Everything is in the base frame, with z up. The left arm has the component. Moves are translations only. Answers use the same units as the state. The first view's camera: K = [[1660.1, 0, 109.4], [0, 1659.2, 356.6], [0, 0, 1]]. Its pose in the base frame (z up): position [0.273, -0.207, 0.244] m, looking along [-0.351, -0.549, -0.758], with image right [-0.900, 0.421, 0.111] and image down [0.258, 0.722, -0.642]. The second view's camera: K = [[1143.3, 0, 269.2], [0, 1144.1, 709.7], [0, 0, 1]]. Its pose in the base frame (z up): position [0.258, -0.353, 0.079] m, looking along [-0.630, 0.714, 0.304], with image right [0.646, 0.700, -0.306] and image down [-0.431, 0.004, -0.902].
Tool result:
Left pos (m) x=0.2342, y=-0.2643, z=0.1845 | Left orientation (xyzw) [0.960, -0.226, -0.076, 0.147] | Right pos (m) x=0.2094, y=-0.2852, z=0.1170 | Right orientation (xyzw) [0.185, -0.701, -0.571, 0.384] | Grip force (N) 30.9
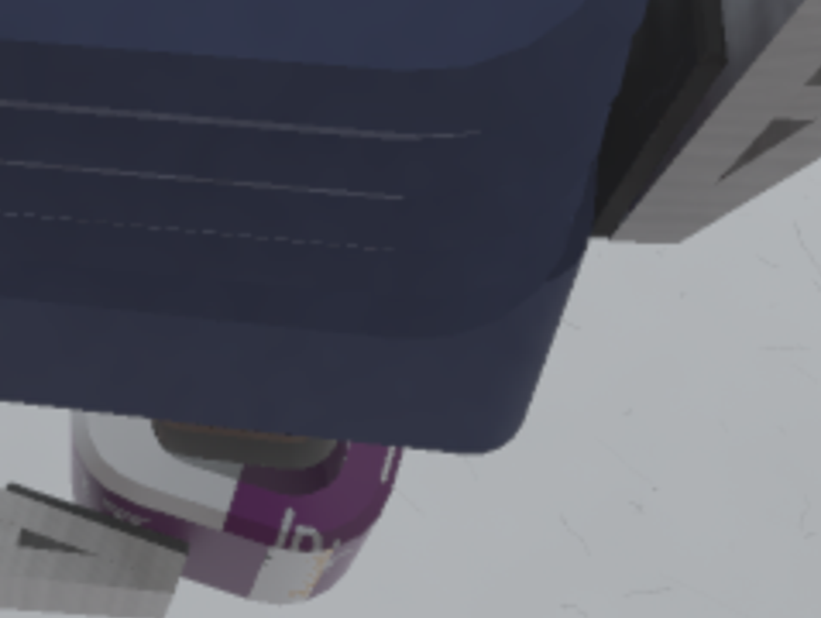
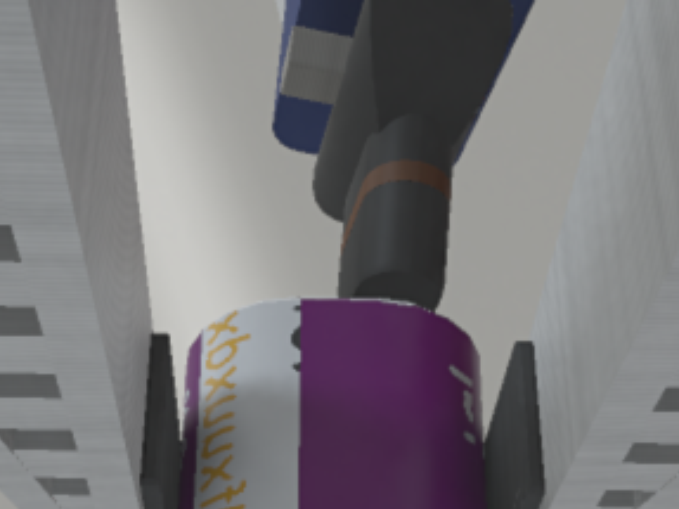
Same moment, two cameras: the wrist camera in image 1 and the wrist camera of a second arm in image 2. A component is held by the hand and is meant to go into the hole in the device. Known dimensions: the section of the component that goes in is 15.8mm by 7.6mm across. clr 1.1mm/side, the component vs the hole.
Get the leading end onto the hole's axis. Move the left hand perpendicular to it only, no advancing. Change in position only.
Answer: x=-0.0022, y=-0.0018, z=0.0010
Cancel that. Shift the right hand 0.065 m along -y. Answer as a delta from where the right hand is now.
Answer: x=0.0000, y=-0.0650, z=0.0000
